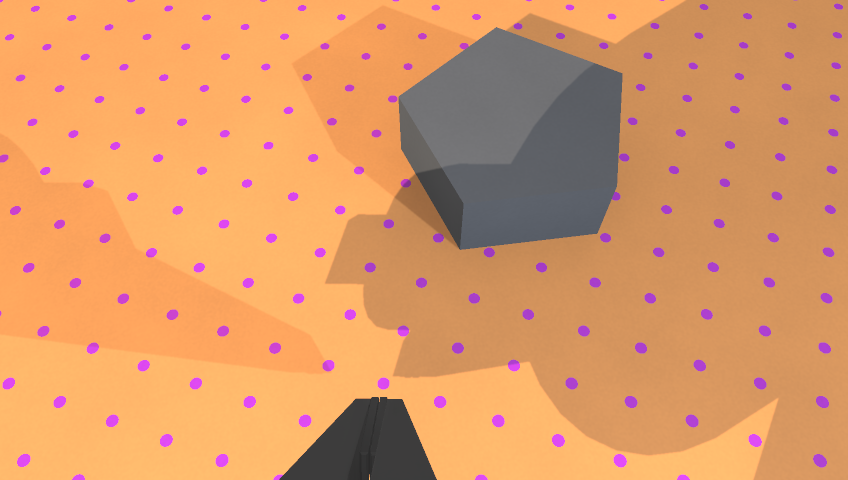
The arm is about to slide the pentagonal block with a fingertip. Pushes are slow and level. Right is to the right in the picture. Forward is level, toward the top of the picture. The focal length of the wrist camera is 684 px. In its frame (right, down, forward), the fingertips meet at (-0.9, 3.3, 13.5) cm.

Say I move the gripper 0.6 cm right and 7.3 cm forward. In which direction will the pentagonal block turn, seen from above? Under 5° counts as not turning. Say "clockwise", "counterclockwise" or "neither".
clockwise

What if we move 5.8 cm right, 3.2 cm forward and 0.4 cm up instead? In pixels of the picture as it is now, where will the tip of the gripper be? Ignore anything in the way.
(649, 258)
